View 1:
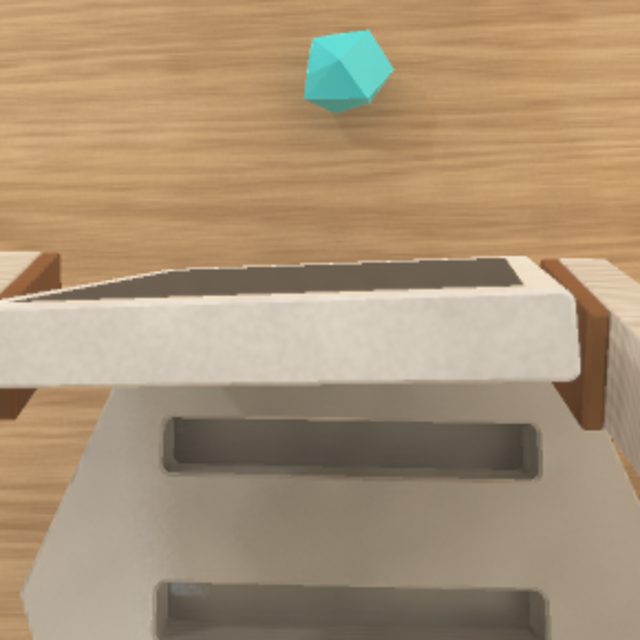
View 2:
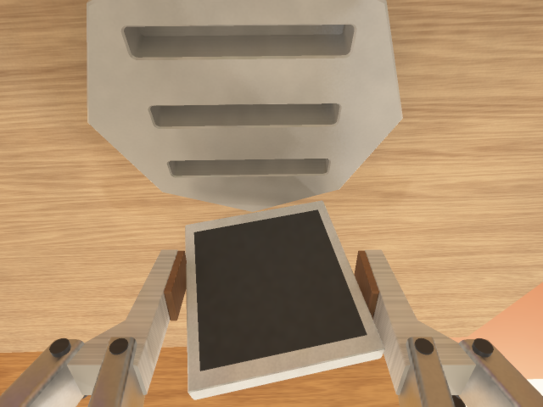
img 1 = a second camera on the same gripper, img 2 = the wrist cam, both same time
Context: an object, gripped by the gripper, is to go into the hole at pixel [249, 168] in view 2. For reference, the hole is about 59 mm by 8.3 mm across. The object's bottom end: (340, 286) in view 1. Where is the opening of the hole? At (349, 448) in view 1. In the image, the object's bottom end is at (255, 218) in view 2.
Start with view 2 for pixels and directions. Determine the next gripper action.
Tilt the object's rear end 9.2 deg left and 8.5 deg farther from the camera, pivoting on its leading end. Twist it 2.7 deg clockwise, as seen from its rear end. Move the object 3 mm left and 25 mm closer to the camera. Then slide it straight in.

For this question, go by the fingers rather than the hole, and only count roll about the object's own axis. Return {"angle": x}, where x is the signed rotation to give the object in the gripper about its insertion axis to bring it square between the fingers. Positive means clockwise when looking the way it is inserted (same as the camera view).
{"angle": 3.5}
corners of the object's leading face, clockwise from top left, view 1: (163, 269), (529, 255), (533, 306), (165, 316)
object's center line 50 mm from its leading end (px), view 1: (271, 324)
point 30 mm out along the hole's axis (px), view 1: (357, 475)
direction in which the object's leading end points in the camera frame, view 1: [0.20, 0.09, 0.98]
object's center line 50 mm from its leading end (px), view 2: (280, 331)
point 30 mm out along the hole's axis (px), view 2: (247, 237)
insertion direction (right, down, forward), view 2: [-0.02, -0.80, 0.60]
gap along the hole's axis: 6 mm
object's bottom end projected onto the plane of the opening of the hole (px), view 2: (255, 207)
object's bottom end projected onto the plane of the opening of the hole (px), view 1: (340, 289)
